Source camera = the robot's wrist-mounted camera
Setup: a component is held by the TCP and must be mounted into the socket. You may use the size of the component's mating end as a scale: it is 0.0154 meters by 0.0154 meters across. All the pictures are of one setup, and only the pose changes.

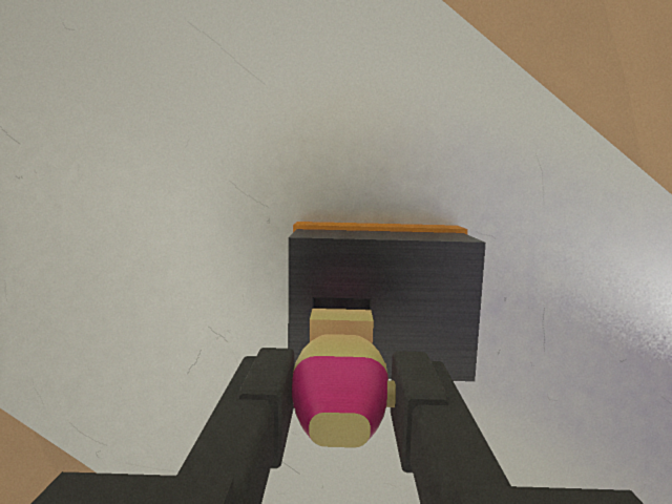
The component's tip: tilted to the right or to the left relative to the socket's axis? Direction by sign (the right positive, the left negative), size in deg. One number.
0

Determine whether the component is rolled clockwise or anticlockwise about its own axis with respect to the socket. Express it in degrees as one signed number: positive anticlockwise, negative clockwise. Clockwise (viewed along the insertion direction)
0

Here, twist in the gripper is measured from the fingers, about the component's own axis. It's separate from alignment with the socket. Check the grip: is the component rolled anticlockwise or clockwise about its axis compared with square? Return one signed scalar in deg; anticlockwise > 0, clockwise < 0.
0

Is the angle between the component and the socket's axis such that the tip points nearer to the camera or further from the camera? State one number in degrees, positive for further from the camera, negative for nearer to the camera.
0

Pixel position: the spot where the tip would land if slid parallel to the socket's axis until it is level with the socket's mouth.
(341, 326)

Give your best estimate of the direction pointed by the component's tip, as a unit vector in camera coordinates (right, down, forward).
[0.02, -0.15, 0.99]

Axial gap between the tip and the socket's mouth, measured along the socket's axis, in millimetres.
7.5 mm

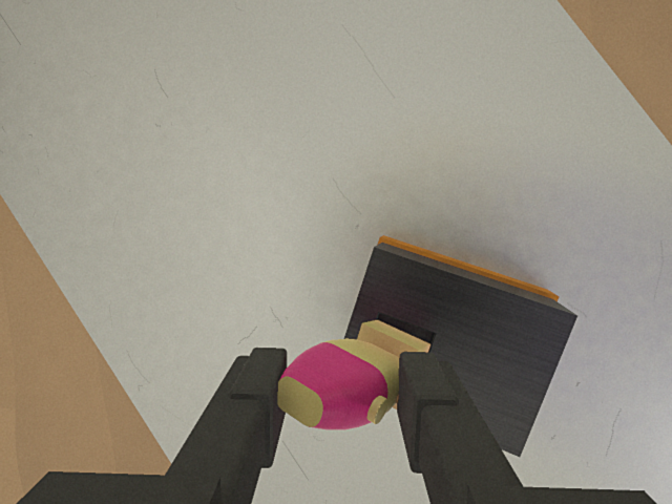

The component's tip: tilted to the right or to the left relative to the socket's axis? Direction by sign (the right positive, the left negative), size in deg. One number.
20

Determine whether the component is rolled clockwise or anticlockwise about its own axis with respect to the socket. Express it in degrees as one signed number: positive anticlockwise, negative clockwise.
1

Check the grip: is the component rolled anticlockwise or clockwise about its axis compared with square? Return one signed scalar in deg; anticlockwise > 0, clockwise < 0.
-18

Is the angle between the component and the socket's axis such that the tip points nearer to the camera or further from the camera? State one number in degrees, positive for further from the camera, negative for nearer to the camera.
3

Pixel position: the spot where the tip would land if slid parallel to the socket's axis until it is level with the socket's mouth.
(397, 349)

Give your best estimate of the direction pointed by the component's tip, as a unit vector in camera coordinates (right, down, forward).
[0.52, 0.06, 0.85]

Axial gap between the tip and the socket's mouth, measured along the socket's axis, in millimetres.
8.0 mm

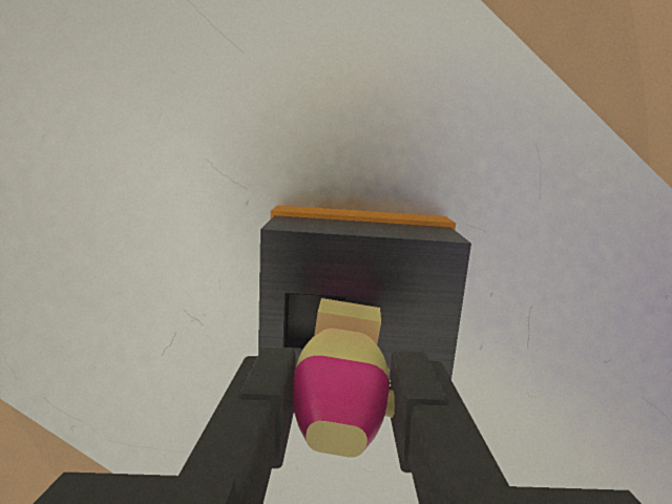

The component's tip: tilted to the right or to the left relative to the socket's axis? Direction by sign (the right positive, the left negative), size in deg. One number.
2

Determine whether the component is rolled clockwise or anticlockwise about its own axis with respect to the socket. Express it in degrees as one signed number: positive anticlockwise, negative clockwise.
-5

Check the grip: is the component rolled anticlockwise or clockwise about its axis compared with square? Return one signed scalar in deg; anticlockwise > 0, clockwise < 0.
-7

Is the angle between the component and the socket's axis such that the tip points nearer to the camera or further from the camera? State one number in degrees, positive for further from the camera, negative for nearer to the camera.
0

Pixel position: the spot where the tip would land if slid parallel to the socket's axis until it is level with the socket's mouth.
(346, 324)

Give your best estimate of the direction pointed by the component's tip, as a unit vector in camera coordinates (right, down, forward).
[0.06, -0.24, 0.97]

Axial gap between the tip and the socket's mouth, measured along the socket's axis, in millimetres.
2.4 mm

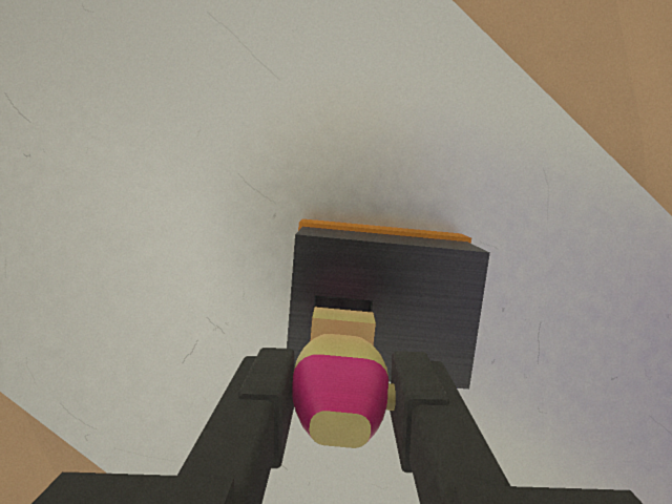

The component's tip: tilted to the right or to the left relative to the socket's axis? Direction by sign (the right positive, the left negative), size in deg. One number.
0

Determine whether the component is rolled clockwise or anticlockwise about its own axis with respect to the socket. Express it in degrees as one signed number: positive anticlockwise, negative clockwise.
0

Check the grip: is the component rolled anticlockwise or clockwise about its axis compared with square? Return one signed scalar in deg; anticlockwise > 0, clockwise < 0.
-4

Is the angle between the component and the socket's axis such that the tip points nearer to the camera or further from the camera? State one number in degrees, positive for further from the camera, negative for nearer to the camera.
0

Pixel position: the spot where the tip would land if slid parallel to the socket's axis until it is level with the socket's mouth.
(341, 325)

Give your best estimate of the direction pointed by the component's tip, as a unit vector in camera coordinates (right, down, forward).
[0.02, -0.15, 0.99]

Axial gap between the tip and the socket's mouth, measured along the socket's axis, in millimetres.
8.2 mm
